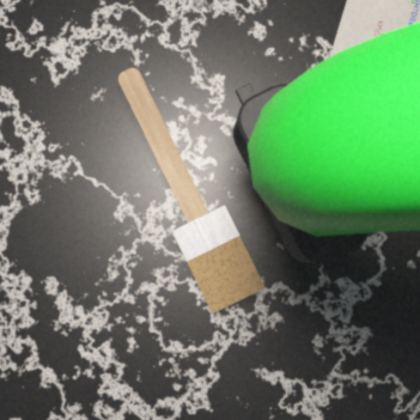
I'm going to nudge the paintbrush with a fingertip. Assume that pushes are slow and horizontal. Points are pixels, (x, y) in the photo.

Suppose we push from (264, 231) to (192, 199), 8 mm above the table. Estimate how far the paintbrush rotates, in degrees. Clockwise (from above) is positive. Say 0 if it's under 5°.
0
